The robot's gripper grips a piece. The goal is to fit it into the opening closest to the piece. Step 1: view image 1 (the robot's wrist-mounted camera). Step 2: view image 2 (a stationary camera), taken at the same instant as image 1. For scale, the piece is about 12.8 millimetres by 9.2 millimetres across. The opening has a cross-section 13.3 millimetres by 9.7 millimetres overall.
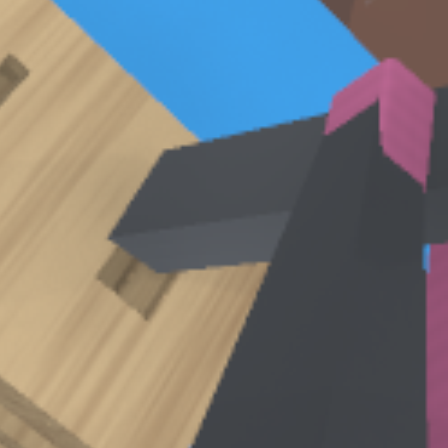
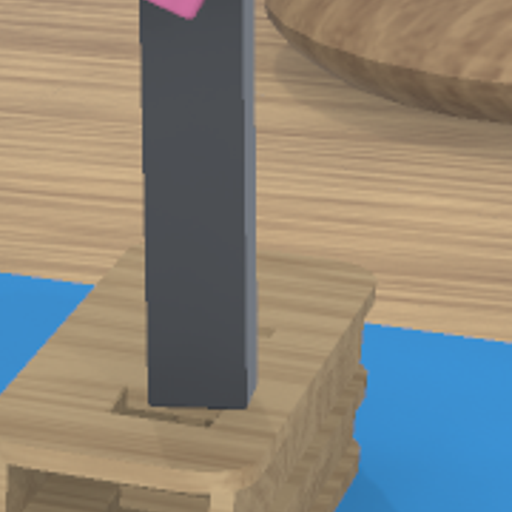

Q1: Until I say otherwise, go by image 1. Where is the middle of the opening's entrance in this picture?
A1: (155, 251)

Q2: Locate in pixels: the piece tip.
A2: (159, 211)

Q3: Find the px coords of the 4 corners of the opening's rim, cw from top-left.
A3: (160, 187), (206, 229), (149, 319), (99, 276)

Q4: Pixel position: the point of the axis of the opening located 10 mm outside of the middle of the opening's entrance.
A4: (196, 240)

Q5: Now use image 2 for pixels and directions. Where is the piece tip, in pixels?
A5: (203, 397)

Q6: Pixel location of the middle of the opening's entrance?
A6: (167, 406)

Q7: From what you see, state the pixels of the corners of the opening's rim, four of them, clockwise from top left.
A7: (127, 386), (226, 401), (207, 426), (107, 411)

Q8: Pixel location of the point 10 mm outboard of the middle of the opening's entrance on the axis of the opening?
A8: (172, 334)

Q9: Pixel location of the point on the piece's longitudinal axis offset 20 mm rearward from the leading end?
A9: (200, 251)

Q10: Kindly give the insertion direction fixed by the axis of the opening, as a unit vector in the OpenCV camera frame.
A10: [0.00, 0.91, 0.41]

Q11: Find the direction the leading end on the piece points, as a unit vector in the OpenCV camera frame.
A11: [0.08, 0.92, 0.39]

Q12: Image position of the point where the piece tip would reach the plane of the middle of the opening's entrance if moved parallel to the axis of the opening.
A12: (202, 402)

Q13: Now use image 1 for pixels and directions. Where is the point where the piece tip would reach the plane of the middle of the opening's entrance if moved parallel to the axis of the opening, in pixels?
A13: (156, 211)

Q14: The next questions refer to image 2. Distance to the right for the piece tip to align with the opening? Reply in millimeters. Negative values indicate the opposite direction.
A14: -4.5

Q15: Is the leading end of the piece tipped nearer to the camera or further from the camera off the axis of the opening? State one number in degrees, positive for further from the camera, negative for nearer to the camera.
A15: -0.9

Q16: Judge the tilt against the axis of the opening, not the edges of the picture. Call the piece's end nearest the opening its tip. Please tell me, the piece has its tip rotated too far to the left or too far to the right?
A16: Too far to the right.

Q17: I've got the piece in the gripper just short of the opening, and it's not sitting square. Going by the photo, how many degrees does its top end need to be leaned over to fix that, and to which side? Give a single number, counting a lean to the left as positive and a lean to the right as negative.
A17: -4.9°

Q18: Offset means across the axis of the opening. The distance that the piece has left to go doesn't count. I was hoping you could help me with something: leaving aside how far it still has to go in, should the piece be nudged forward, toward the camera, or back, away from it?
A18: forward

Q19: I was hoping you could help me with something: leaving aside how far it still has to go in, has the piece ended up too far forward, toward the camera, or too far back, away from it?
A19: back
